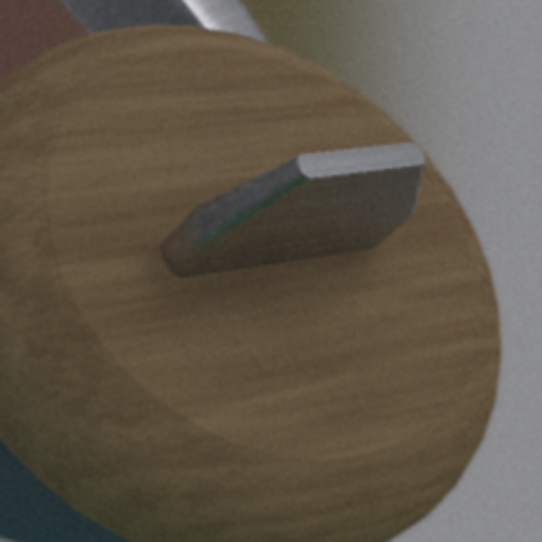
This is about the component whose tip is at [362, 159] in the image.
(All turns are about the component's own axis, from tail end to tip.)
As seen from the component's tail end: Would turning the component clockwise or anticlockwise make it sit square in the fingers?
Clockwise
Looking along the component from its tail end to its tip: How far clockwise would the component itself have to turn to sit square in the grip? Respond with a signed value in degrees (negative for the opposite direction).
18
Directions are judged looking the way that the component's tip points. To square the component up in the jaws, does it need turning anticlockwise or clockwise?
Clockwise
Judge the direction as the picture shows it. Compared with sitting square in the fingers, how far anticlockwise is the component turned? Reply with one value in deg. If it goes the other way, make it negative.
-18
